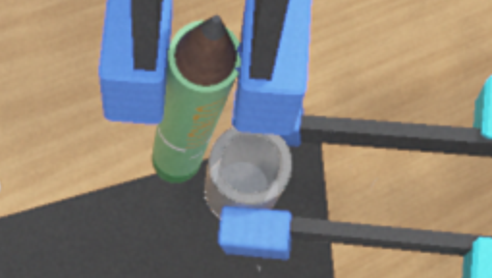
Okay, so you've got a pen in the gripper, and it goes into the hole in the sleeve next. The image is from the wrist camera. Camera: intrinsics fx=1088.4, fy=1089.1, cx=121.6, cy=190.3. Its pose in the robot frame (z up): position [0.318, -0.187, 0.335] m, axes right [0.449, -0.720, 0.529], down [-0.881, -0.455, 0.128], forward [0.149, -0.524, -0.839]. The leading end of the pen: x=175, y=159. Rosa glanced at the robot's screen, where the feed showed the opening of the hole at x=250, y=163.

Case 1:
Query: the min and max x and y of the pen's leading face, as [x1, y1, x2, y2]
[156, 140, 195, 178]
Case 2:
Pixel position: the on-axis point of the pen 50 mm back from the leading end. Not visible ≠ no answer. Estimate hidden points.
x=191, y=103
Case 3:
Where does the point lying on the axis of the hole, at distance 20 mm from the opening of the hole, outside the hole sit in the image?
x=257, y=144
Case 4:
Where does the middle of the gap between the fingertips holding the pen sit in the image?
x=202, y=76
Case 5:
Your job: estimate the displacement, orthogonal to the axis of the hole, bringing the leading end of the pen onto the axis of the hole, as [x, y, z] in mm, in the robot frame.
[6.8, -11.1, 9.1]
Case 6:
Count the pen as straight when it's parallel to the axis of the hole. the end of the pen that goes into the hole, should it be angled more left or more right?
right
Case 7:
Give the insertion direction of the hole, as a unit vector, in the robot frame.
[0.03, -0.63, -0.78]
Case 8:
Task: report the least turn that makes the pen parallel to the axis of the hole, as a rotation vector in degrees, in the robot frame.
[-3, -1, 1]
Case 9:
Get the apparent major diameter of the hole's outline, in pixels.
60 px
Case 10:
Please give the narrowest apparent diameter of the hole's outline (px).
58 px
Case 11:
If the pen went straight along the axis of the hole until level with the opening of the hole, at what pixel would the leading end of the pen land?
x=175, y=162
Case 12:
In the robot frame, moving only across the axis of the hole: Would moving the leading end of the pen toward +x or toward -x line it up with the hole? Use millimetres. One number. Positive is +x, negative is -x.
7
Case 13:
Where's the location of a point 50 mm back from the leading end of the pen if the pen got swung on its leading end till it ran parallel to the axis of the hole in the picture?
x=175, y=102
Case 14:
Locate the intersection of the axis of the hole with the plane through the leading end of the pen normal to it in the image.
x=251, y=160
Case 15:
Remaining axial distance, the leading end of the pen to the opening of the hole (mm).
Can't tell exactly when looking along the axis: about 0 to 12 mm. A look from the side would help.
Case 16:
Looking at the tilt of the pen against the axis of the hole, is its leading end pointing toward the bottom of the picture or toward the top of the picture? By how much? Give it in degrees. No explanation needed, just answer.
0°
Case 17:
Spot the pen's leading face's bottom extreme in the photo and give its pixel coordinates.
x=175, y=178
